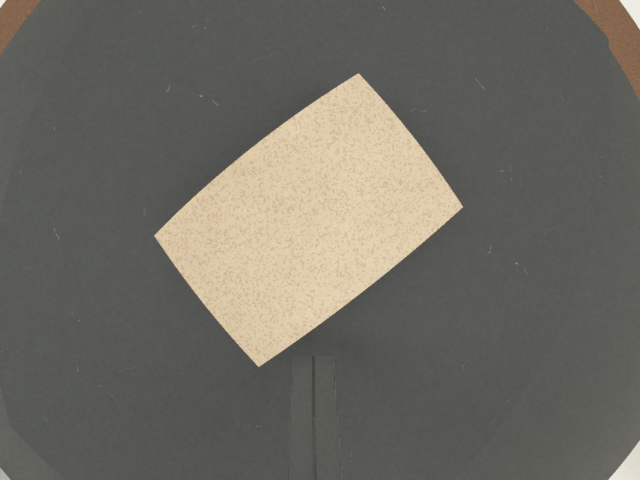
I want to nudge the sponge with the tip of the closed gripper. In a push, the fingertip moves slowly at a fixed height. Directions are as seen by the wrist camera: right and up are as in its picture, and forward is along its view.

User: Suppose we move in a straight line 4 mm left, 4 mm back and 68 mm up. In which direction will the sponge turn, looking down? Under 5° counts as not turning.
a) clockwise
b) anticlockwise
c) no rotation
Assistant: a

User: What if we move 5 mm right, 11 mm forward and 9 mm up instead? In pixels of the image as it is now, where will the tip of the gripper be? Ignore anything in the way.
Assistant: [324, 332]
